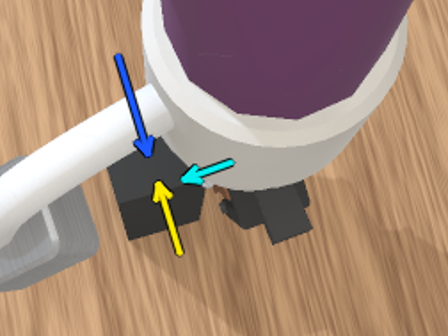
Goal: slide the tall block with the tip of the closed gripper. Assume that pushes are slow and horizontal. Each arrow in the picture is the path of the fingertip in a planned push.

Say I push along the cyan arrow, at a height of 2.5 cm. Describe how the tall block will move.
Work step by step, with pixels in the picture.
The push goes from (231, 162) to (184, 179).
In the picture, it goes mostly left.
The center of mass is at (154, 183). Projected to the push's height, it's at (154, 189).
The push's line passes through the center of mass.
Pushing left, through the center of mass, slides it with almost no turn.
Answer: It slides along with almost no turn.
